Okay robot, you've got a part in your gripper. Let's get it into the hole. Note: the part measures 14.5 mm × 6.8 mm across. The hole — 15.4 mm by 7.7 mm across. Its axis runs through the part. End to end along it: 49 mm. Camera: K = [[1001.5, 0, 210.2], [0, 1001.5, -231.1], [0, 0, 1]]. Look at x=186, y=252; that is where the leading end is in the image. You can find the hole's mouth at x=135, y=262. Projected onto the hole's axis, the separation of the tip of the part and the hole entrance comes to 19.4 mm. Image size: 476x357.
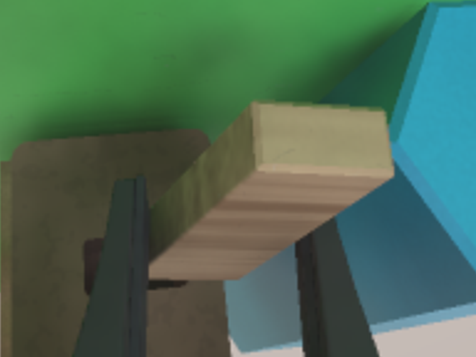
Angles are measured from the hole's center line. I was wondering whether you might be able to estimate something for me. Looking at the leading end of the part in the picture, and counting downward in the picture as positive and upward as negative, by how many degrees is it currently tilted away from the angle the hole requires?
+6°

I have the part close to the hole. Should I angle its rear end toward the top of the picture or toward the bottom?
Bottom

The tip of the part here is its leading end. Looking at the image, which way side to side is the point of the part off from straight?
Left

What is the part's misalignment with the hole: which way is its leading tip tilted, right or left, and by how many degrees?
Left, 10 degrees

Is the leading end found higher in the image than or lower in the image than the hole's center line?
Lower

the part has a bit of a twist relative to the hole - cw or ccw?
cw

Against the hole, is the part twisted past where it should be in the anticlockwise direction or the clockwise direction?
clockwise

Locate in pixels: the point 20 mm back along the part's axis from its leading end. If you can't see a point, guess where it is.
x=232, y=213

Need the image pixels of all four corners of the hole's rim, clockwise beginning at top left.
x=82, y=239, x=183, y=229, x=188, y=286, x=84, y=297

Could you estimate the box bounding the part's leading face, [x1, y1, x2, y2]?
[137, 228, 234, 277]

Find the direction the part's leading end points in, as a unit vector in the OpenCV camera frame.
[-0.30, 0.59, 0.75]

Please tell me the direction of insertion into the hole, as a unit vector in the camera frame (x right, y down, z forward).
[-0.13, 0.53, 0.84]

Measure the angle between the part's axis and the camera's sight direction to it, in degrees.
20

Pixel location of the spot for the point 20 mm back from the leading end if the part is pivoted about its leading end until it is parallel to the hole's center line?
x=205, y=231

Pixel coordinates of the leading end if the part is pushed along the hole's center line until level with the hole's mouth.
x=171, y=268

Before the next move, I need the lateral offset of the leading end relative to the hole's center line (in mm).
6
